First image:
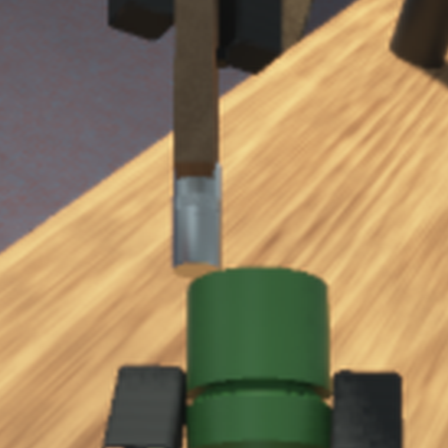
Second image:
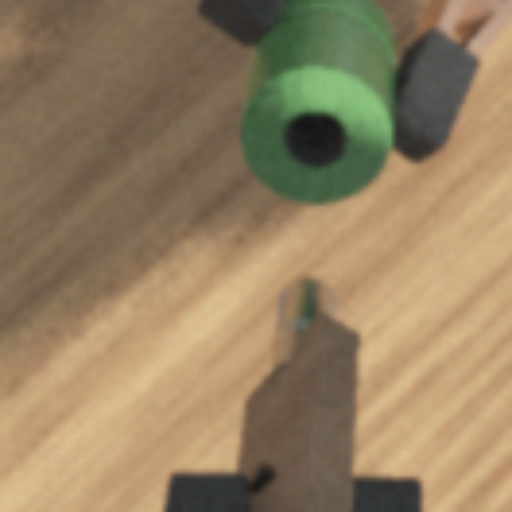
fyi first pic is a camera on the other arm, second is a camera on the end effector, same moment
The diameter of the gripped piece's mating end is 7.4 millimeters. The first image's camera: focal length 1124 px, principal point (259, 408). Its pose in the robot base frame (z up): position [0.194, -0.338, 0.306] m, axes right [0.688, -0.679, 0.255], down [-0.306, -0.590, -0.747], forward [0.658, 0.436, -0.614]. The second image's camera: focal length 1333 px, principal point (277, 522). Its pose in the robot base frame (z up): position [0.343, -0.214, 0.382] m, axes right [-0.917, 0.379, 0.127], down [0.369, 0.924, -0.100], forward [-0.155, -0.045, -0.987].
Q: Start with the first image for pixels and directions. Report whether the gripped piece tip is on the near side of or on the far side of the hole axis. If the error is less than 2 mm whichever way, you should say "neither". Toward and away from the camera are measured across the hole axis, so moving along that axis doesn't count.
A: far side

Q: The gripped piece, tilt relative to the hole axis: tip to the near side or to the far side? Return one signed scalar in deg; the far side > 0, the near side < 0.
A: 0
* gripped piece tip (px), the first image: (196, 271)
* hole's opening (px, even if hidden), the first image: (258, 290)
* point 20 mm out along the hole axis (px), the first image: (257, 151)
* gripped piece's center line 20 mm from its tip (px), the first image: (197, 146)
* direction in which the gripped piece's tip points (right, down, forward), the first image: [0.01, 0.97, -0.23]
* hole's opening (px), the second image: (315, 139)
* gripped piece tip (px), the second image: (307, 299)
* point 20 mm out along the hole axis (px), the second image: (306, 234)
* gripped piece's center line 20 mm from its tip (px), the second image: (297, 403)
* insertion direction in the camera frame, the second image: [0.07, -0.73, 0.68]
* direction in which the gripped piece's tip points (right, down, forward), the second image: [0.07, -0.73, 0.68]
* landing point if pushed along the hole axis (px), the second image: (311, 259)
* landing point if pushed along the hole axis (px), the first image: (196, 325)

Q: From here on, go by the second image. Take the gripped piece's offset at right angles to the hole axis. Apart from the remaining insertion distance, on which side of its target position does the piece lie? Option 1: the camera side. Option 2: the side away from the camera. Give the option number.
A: 2
